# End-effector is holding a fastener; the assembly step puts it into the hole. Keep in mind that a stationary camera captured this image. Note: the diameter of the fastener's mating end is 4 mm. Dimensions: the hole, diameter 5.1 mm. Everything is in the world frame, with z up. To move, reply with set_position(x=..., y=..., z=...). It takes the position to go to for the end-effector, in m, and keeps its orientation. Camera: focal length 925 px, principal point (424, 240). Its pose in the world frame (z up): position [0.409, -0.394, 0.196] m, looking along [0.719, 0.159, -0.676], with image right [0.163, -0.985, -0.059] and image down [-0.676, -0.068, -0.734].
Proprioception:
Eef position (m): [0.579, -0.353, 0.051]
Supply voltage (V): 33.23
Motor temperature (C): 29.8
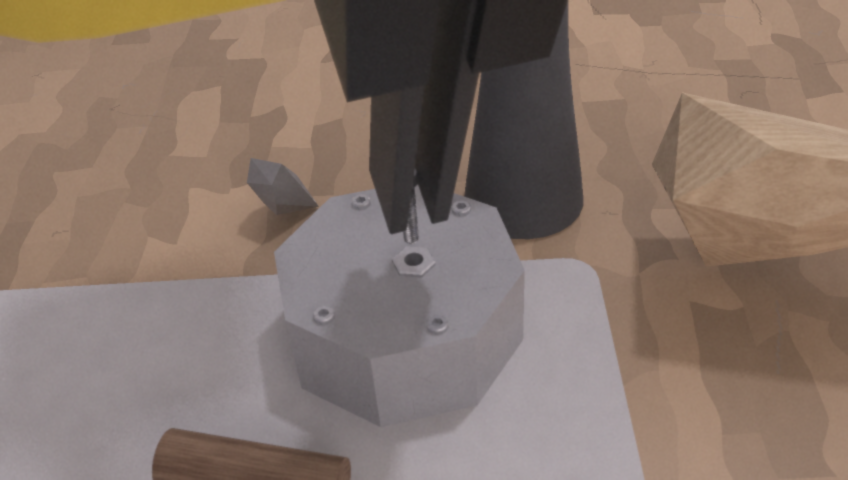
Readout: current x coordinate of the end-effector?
0.579 m
